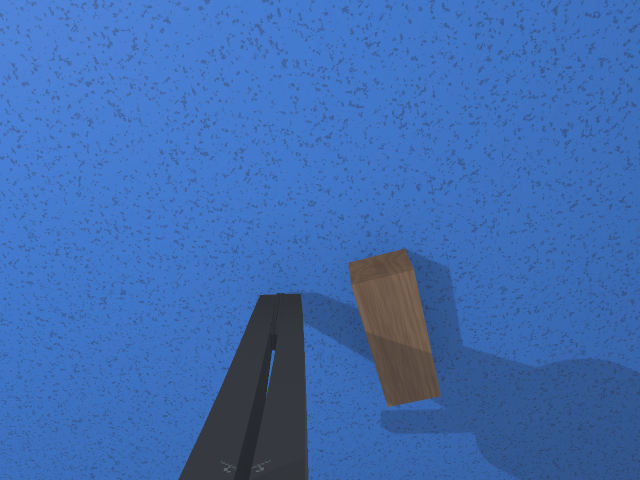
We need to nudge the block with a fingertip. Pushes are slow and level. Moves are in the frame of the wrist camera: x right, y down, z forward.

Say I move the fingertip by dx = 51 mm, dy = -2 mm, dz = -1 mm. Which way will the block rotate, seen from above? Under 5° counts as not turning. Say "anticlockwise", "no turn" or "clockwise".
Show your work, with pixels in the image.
The push goes from (281, 300) to (415, 296).
In the image, it goes mostly right.
The center of mass is at (395, 331). Projected to the push's height, it's at (394, 326).
The push's line passes above the center of mass.
Pushing right, above the center of mass, turns it clockwise.
Answer: clockwise

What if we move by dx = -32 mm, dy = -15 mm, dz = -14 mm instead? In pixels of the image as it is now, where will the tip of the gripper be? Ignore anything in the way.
(186, 262)

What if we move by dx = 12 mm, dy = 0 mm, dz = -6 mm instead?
(312, 302)

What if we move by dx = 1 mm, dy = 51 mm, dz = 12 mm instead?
(287, 420)

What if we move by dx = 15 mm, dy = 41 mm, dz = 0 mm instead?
(320, 407)
